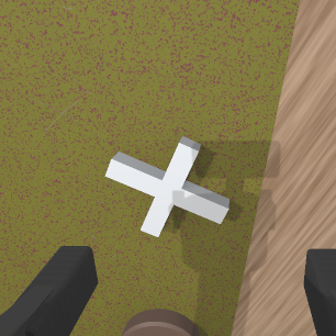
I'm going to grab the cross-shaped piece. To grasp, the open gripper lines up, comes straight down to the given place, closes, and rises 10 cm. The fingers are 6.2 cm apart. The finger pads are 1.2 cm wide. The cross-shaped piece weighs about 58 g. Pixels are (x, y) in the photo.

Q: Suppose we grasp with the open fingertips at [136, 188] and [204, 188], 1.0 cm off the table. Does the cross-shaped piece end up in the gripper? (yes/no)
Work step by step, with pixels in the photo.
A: Way in: a finger hits the cross-shaped piece at [133, 186].
Answer: no
